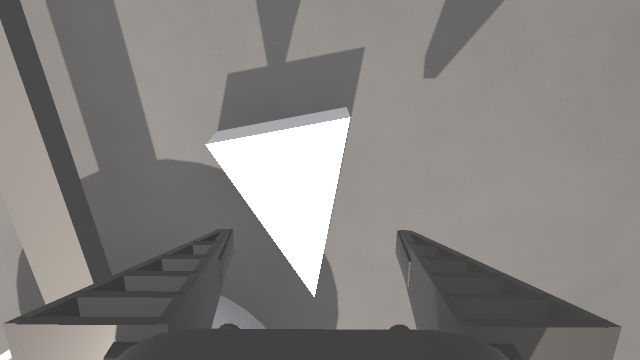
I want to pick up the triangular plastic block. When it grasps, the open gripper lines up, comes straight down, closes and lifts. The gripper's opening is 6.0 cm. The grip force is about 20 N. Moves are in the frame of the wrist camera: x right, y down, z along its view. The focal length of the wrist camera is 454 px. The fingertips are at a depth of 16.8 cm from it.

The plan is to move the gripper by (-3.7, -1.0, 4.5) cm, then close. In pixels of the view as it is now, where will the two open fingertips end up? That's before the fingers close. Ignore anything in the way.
(173, 206) and (301, 207)

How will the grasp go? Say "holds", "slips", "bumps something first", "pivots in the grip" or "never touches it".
bumps something first

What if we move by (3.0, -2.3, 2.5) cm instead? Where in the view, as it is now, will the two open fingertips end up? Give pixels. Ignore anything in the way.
(316, 177) and (457, 178)

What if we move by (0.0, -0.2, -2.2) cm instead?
(220, 243) and (407, 244)

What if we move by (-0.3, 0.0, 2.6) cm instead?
(239, 232) and (379, 233)

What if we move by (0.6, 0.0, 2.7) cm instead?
(260, 232) and (400, 233)

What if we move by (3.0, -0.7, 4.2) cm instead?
(316, 214) and (446, 215)

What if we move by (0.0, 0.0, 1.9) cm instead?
(242, 234) and (388, 235)

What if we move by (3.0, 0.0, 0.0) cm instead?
(313, 240) and (475, 241)
